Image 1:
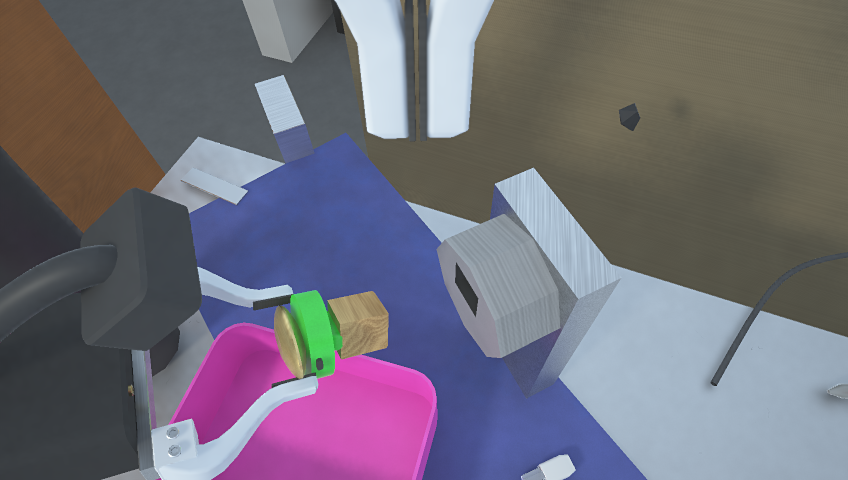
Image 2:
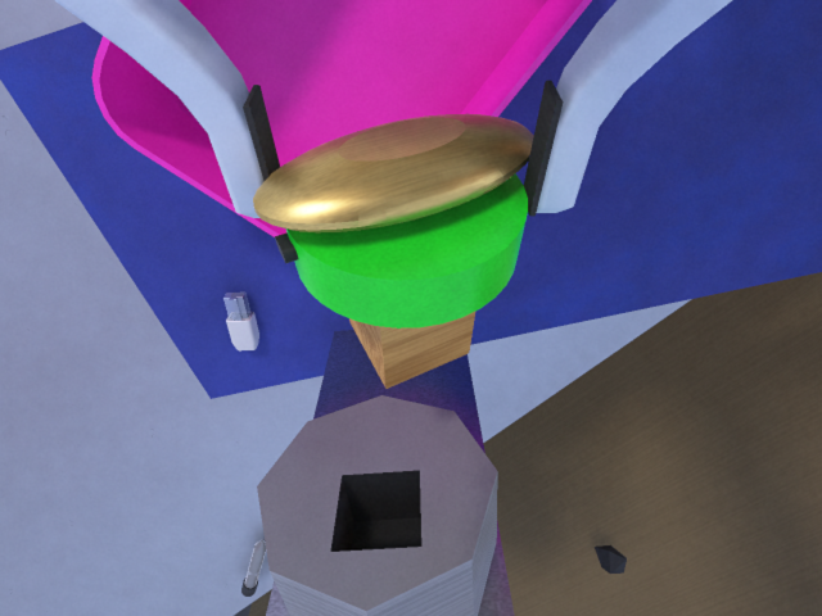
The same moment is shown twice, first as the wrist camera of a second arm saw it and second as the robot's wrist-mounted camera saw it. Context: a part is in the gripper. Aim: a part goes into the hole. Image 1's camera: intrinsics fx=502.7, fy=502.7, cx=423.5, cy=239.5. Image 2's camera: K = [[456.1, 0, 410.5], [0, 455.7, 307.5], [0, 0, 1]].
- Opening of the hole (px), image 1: (466, 290)
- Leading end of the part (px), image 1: (380, 318)
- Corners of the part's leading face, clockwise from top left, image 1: (374, 291), (388, 313), (387, 346), (373, 323)
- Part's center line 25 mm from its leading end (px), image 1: (340, 328)
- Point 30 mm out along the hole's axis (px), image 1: (418, 311)
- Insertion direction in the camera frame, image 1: [0.90, -0.39, 0.21]
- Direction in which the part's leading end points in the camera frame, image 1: [0.90, -0.15, 0.41]
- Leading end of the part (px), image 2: (407, 339)
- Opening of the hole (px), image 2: (378, 508)
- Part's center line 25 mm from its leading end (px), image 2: (406, 275)
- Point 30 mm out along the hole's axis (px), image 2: (364, 439)
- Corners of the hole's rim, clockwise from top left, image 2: (341, 475), (419, 470), (421, 546), (330, 552)
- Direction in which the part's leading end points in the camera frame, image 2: [0.01, 0.66, 0.75]
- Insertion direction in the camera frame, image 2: [0.09, 0.85, 0.52]
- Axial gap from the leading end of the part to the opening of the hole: 50 mm
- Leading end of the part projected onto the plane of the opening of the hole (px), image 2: (421, 458)
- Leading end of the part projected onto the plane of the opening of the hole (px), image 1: (454, 284)

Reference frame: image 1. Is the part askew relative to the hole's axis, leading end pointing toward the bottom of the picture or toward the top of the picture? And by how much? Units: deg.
11° down

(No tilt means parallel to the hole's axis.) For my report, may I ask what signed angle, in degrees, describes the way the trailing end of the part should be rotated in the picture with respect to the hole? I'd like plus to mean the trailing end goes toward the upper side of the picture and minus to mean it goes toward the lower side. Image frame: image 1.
-11°

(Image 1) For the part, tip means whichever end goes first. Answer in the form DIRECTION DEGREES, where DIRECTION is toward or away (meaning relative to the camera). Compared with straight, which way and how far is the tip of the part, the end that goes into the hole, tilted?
away 14

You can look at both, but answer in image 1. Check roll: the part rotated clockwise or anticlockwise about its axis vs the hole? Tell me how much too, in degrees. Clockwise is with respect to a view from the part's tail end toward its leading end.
26° anticlockwise

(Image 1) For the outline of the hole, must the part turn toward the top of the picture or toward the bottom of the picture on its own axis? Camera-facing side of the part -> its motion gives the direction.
Down

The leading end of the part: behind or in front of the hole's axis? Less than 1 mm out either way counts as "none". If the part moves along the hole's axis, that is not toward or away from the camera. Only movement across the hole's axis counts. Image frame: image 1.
Behind

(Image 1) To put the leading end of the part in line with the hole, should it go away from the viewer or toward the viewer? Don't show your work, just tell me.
Toward

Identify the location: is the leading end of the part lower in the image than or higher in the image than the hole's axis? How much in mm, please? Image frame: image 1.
6 mm higher

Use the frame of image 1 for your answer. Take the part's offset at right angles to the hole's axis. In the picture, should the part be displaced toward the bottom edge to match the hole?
Yes

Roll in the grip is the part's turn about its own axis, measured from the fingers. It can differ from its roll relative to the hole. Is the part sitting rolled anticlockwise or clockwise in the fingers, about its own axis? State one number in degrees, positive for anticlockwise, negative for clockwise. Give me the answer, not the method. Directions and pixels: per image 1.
26

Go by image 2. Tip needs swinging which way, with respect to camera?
Toward the camera.

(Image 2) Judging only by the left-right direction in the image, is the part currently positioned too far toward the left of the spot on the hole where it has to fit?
No
